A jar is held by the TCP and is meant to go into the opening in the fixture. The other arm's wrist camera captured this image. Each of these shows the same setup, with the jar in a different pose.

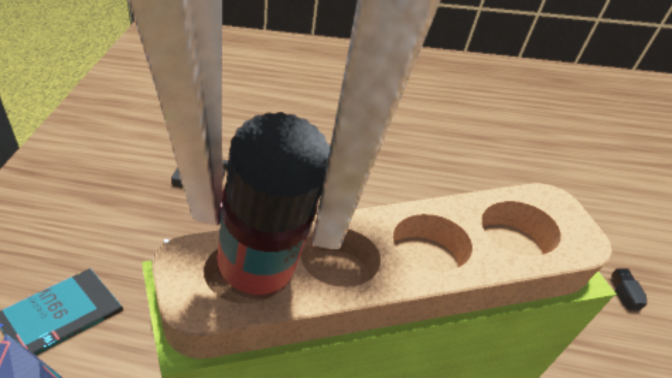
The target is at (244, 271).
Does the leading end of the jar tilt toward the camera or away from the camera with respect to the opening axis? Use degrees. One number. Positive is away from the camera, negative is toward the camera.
13

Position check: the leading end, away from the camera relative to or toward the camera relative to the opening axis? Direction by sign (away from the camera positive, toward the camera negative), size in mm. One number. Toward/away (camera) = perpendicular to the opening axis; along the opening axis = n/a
-1

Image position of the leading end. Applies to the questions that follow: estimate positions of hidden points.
(254, 267)

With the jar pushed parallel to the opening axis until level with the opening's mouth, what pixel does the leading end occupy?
(254, 275)

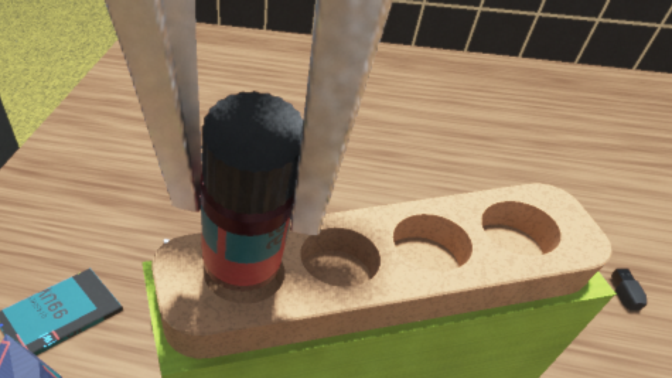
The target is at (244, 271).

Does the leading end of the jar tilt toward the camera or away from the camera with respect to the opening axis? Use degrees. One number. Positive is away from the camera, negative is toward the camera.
10

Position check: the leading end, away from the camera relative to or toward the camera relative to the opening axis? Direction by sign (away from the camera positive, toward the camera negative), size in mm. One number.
-2

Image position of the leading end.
(241, 260)

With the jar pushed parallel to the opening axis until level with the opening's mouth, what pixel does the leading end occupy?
(240, 276)

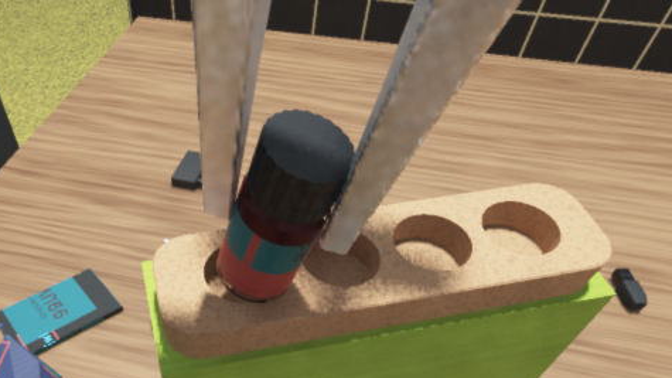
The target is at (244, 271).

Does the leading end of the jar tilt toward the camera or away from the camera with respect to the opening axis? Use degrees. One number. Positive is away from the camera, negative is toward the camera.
5

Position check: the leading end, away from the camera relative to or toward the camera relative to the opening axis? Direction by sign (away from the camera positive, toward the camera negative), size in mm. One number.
-3

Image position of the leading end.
(252, 274)

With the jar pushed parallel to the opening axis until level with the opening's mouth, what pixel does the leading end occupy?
(251, 279)

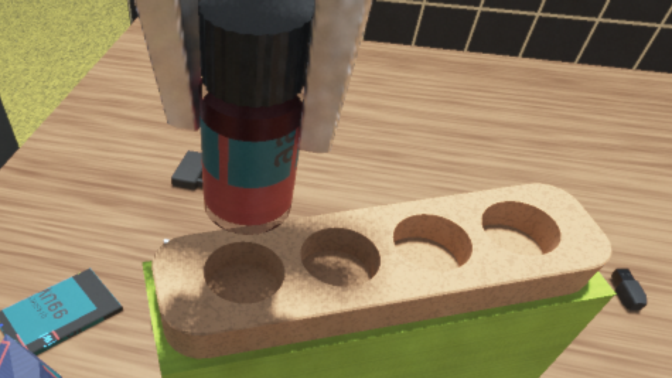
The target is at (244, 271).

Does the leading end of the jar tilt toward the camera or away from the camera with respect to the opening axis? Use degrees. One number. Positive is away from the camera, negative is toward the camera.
0

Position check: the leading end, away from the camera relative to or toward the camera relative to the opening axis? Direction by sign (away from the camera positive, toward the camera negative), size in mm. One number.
0

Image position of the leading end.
(247, 209)

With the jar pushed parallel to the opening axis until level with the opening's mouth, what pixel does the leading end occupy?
(244, 271)

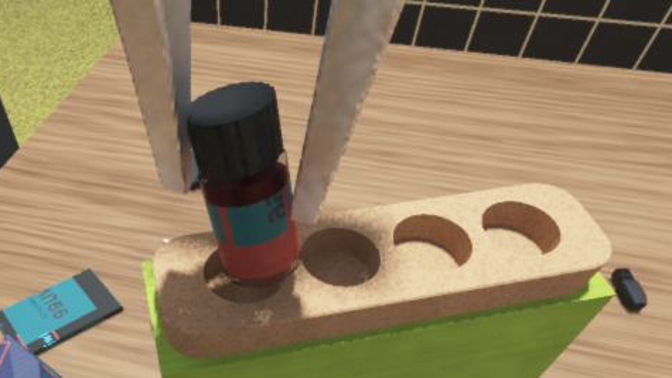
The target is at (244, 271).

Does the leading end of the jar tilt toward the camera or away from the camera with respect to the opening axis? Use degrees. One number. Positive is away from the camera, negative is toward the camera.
-9

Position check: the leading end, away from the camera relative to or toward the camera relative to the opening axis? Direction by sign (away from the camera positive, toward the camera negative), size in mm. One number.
-1

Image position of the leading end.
(263, 267)

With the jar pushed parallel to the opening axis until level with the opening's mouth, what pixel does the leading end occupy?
(262, 275)

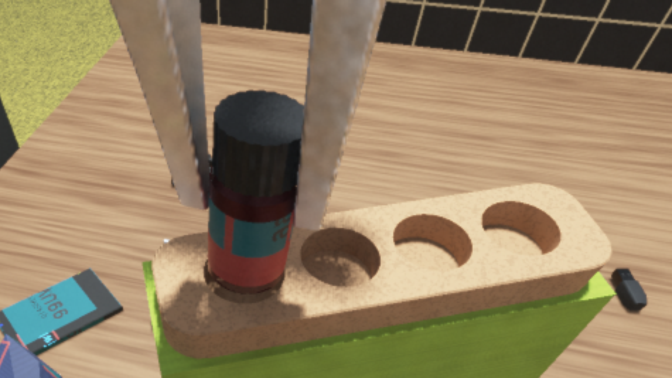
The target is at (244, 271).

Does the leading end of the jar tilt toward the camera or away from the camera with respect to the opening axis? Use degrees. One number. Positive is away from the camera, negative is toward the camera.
-2

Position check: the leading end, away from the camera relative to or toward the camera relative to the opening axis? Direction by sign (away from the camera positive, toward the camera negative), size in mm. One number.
-2

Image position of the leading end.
(245, 270)

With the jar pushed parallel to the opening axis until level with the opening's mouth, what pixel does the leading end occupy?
(245, 276)

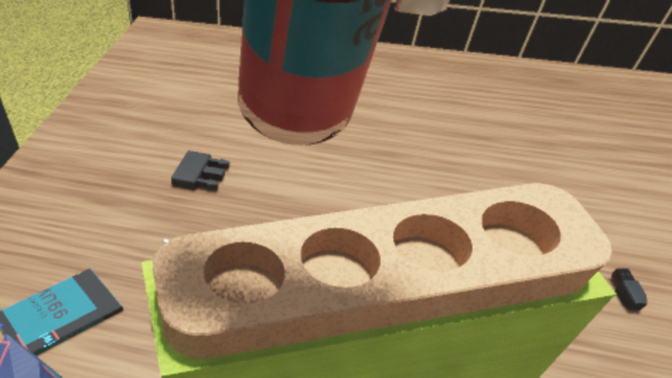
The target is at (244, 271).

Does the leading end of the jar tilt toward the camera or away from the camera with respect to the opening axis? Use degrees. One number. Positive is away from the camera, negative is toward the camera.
10

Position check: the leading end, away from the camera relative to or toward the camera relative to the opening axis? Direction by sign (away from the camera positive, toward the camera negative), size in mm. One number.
-7

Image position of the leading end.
(293, 108)

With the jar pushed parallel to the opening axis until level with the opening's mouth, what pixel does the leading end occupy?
(270, 293)

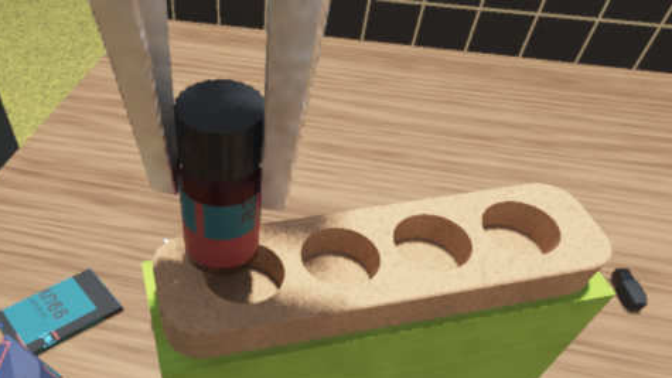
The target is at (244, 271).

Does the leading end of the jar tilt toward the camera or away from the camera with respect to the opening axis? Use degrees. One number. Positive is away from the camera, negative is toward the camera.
0

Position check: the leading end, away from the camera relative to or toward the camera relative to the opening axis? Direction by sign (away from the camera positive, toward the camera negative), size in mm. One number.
7

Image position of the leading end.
(221, 251)

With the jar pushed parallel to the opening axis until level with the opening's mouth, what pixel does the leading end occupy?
(221, 252)
